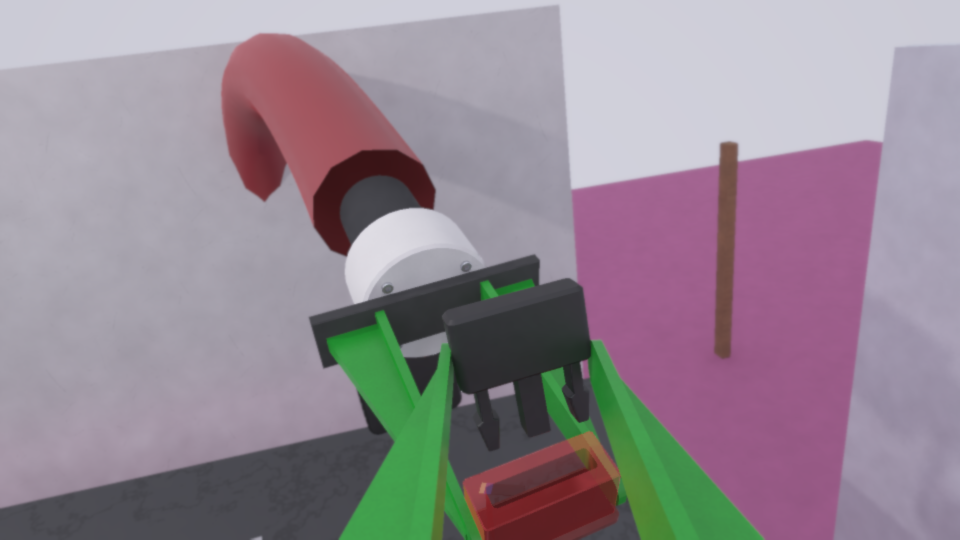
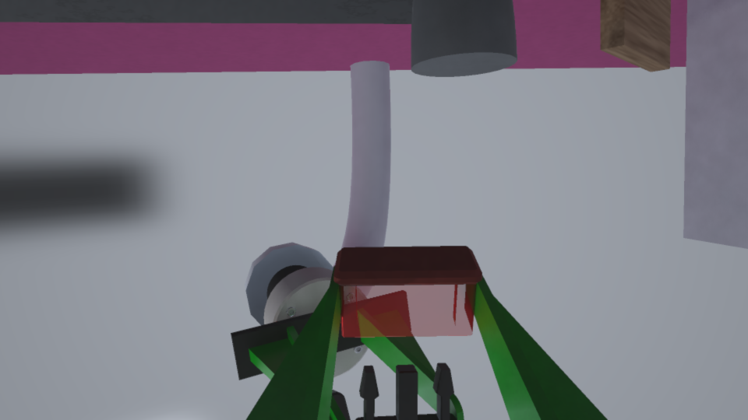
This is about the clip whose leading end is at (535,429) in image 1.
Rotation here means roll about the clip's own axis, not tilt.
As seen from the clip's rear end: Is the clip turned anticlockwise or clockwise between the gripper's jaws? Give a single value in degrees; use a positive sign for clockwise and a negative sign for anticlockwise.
-14.4
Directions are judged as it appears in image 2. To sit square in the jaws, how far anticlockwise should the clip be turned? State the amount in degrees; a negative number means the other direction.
14.4
